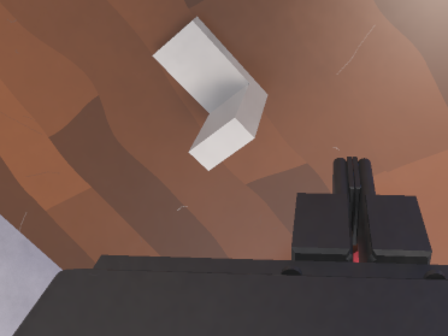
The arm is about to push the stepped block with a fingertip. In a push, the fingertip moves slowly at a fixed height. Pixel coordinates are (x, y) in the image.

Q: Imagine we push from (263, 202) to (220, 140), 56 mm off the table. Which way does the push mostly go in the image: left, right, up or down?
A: up

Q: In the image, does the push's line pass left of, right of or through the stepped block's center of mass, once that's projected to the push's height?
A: Through it

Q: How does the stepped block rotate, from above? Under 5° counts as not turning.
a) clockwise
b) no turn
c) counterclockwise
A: b
